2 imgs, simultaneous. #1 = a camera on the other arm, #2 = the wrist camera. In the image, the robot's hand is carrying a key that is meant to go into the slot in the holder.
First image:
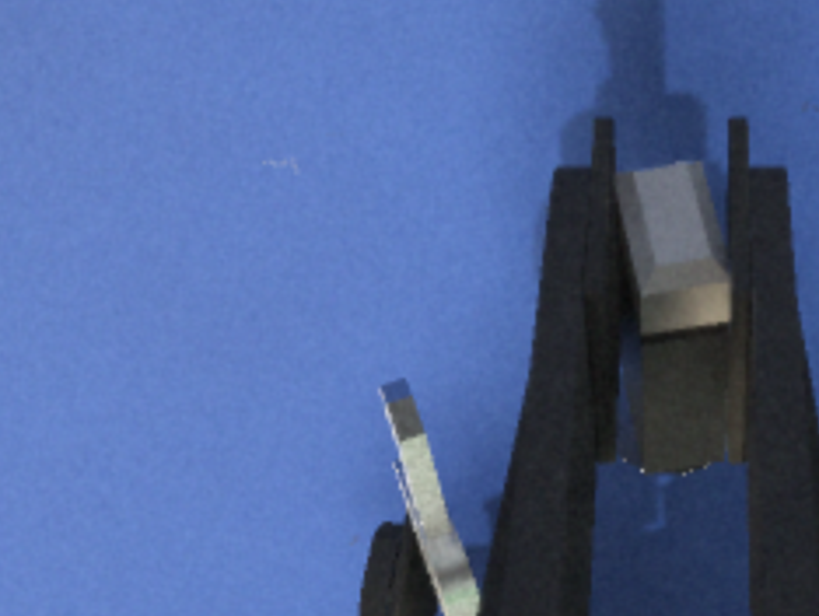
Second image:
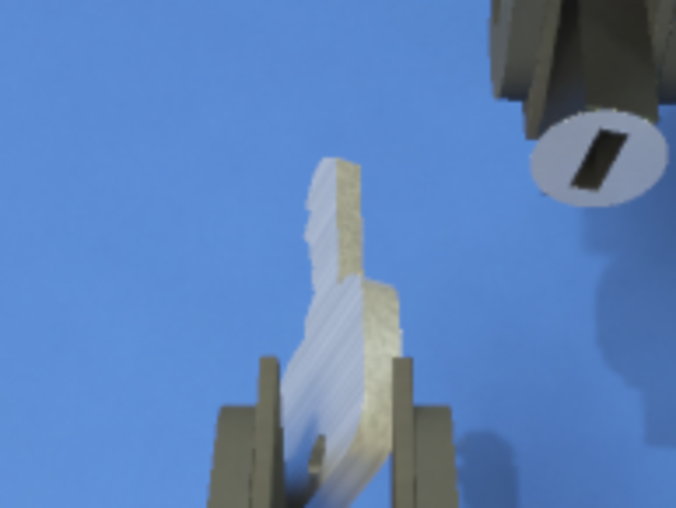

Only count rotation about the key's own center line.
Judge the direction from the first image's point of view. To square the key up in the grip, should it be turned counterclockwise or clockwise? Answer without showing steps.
clockwise
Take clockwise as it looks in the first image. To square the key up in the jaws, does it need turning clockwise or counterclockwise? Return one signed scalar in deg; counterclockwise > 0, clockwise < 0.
-25
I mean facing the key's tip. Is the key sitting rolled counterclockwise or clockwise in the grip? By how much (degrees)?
counterclockwise, 25 deg
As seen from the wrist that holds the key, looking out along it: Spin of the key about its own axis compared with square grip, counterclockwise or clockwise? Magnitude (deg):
clockwise, 25 deg
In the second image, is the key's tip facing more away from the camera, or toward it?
away
